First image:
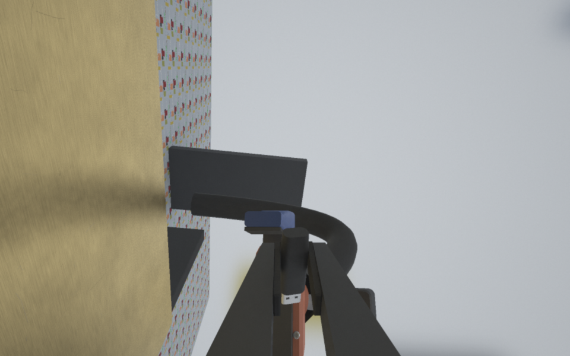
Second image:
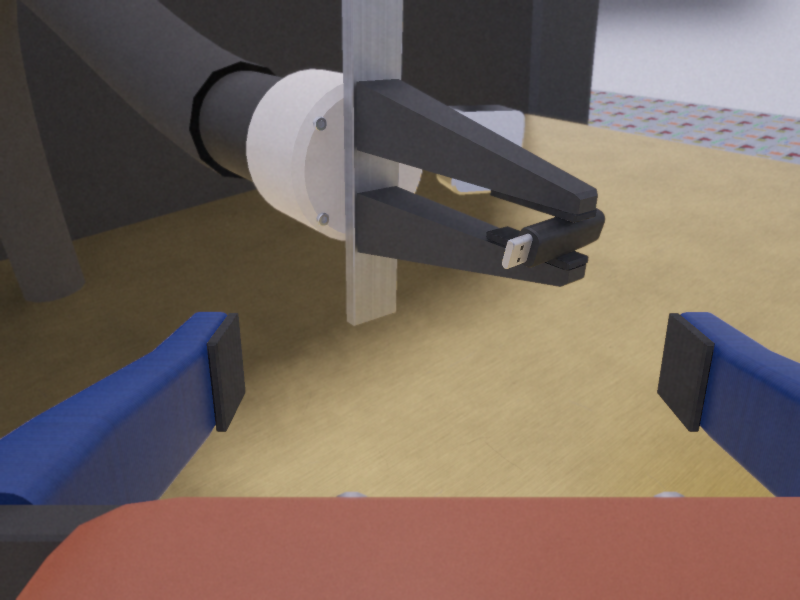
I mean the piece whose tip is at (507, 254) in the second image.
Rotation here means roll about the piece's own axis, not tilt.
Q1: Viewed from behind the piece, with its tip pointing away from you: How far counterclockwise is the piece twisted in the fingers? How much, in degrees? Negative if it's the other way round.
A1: +12
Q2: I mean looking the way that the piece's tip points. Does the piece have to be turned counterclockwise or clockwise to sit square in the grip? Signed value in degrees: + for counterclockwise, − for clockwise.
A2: -12
